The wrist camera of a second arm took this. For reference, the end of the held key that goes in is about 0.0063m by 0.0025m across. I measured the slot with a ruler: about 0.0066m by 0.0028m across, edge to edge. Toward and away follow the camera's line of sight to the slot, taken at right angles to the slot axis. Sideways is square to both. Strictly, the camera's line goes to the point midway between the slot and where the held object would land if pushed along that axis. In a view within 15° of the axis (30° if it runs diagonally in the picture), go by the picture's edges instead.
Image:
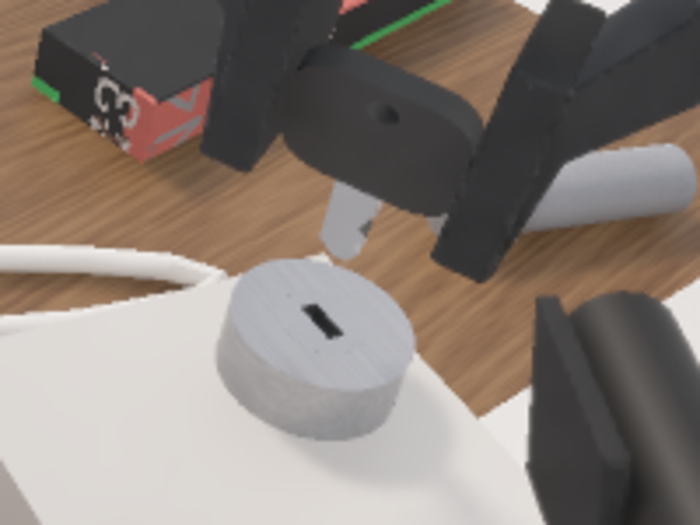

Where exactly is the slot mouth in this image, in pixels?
[322, 321]
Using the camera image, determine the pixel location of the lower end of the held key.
[342, 250]
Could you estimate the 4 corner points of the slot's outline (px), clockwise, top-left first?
[299, 307], [316, 303], [345, 335], [328, 340]
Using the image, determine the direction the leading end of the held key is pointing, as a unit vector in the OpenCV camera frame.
[0.01, 0.57, 0.82]
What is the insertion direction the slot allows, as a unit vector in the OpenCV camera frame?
[-0.16, 0.83, 0.54]
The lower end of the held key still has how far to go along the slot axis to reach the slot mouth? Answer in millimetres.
11.5 mm
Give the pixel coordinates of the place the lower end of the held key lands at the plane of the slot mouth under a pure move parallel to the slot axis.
[320, 315]
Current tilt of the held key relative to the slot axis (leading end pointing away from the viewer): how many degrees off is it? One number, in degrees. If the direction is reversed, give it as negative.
24
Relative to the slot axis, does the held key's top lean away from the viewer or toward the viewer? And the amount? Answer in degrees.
toward, 24 degrees
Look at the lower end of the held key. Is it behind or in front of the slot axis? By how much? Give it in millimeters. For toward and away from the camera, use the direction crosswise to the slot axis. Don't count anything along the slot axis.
behind, 1.1 mm
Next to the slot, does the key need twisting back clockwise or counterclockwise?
clockwise
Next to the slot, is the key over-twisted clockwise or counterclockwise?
counterclockwise
